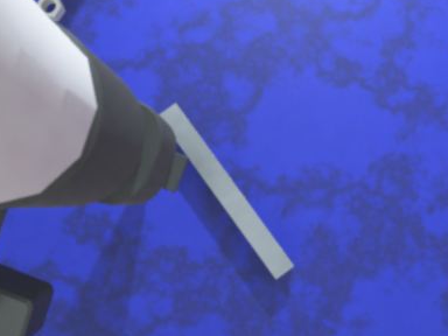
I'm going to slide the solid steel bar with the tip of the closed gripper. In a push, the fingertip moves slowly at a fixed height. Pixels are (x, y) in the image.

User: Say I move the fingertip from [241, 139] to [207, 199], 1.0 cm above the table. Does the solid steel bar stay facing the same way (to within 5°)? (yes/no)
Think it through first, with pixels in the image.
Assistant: In the image, it goes mostly down.
The center of mass is at [225, 190].
The push's line passes left of the center of mass.
Pushing down, left of the center of mass, turns it counterclockwise.
Answer: no
